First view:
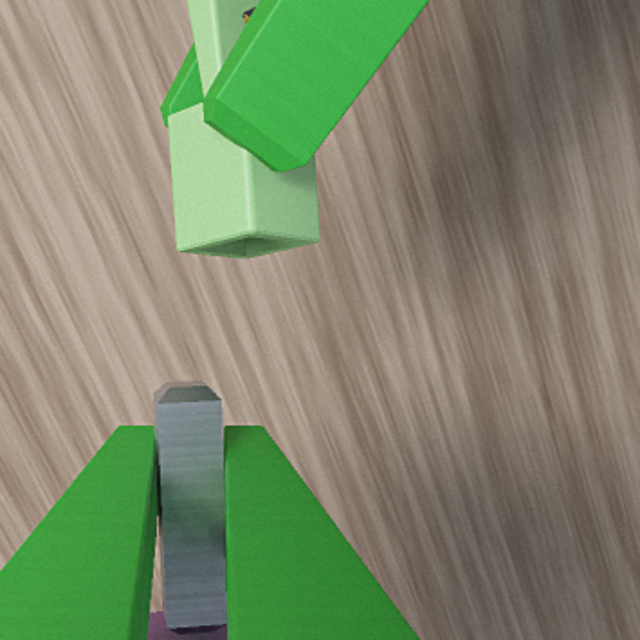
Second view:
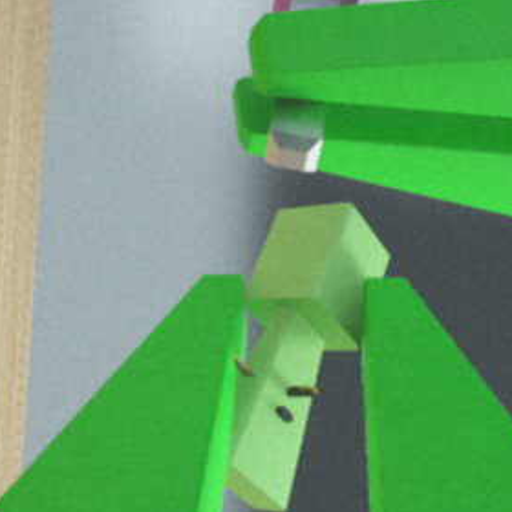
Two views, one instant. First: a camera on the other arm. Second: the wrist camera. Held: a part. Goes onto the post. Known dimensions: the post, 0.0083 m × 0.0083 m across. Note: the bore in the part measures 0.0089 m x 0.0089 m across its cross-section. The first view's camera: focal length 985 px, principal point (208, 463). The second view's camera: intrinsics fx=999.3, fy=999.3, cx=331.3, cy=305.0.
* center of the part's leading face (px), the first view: (248, 246)
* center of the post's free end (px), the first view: (185, 383)
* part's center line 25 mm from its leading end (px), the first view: (234, 36)
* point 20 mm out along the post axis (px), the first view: (180, 226)
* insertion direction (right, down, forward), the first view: [0.03, 0.97, 0.23]
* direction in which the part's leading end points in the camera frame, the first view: [0.07, 1.00, 0.03]
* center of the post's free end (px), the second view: (291, 159)
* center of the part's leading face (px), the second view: (334, 232)
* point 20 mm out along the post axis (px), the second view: (275, 266)
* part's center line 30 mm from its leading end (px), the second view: (266, 415)
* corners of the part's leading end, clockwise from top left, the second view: (276, 208), (351, 200), (391, 256), (319, 261)
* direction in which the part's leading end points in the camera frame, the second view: [0.29, -0.82, 0.49]
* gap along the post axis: 1.7 cm
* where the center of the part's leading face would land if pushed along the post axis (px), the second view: (345, 139)
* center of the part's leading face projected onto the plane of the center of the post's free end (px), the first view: (251, 389)
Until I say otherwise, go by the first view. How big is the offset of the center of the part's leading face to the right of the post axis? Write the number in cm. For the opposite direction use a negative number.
+0.8
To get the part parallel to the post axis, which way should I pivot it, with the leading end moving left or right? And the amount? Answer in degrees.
left, 2 deg
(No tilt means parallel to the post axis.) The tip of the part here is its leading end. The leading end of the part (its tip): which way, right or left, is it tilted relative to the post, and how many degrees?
Right, 2°
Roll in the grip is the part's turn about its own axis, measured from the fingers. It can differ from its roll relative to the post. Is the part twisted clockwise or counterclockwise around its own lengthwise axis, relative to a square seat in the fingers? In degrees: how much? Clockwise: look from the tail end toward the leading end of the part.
counterclockwise, 31 deg
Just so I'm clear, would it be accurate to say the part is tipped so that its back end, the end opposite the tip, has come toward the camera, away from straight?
No
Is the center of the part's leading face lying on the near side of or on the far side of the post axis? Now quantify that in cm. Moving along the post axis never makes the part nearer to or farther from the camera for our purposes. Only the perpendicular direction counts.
near side, 0.6 cm
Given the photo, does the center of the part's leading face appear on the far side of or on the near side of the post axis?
near side
